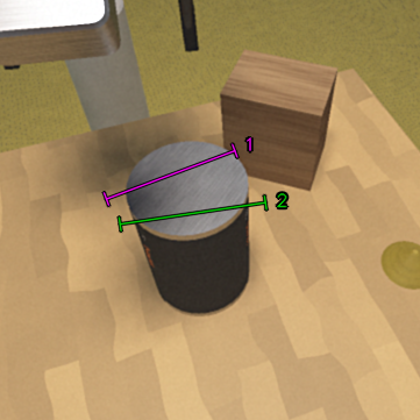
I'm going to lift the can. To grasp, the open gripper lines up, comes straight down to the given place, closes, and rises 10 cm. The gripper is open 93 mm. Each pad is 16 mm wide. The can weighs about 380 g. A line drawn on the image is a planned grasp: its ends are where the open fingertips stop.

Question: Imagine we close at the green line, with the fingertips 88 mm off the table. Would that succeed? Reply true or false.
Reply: true
